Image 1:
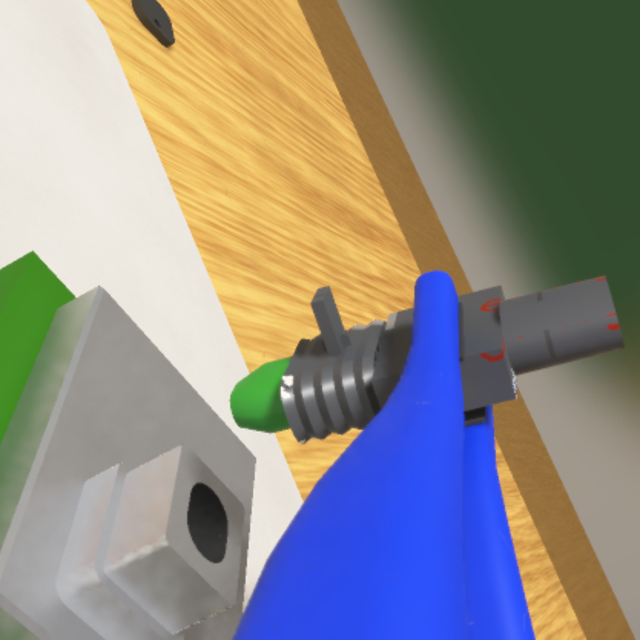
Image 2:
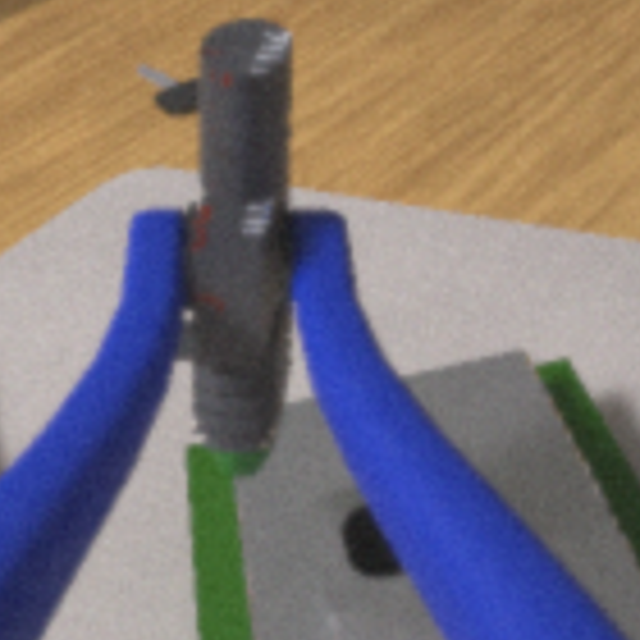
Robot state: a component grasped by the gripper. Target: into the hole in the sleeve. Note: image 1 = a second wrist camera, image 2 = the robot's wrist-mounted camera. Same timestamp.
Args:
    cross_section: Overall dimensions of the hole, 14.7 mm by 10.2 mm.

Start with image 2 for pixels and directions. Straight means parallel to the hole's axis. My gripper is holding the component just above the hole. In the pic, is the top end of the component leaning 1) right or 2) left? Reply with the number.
1
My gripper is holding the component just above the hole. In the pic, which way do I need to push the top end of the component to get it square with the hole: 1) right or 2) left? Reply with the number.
2
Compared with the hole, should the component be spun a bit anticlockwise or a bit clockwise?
anticlockwise
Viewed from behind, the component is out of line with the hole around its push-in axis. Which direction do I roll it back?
Counterclockwise
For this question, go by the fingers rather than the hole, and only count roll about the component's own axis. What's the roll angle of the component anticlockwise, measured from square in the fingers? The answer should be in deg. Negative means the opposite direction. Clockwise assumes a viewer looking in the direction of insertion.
-9
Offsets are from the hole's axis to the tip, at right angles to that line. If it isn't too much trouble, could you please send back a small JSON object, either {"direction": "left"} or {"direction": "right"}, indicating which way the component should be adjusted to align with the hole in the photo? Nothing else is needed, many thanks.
{"direction": "right"}
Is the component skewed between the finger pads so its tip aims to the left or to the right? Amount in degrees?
0 deg
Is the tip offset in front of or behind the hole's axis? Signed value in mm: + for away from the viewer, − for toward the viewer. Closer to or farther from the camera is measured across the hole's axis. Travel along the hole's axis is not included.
3.0
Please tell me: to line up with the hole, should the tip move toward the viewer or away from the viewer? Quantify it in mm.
3.0 mm toward
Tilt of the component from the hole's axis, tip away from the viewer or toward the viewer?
away
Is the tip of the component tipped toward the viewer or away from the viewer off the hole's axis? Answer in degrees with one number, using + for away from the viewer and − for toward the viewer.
5
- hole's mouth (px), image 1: (208, 522)
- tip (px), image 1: (240, 404)
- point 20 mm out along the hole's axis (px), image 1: (314, 469)
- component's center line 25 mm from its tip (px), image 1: (396, 365)
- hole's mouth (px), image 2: (381, 538)
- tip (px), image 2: (243, 454)
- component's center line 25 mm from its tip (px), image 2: (244, 296)
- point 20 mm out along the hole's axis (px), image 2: (355, 418)
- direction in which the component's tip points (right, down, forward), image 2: [0.00, 0.88, 0.47]
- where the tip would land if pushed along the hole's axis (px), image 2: (268, 549)
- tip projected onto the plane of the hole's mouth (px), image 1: (152, 450)
